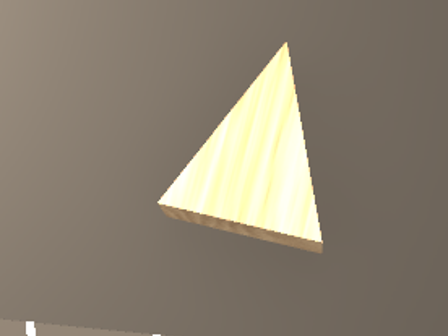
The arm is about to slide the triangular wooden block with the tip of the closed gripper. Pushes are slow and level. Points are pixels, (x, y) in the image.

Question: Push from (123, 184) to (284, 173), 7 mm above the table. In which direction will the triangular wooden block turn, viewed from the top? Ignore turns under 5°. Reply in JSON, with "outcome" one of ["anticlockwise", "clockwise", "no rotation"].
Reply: {"outcome": "anticlockwise"}
